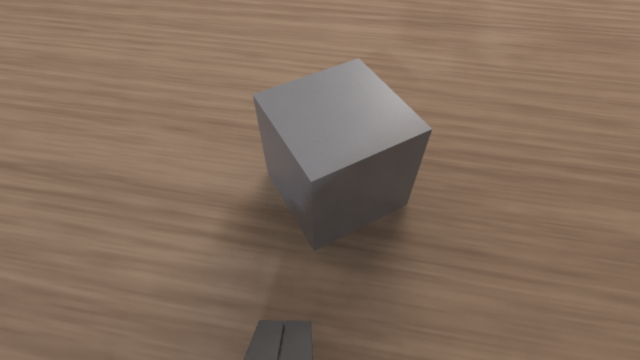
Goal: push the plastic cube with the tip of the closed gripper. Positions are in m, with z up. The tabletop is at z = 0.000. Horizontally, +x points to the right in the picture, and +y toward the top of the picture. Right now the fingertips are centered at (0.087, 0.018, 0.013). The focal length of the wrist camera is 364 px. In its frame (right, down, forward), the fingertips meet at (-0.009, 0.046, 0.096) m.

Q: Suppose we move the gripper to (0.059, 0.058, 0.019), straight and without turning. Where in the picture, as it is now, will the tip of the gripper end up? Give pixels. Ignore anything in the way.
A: (202, 216)

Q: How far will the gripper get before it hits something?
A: All the way

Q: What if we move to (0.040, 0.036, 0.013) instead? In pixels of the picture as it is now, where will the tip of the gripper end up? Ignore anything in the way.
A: (128, 289)
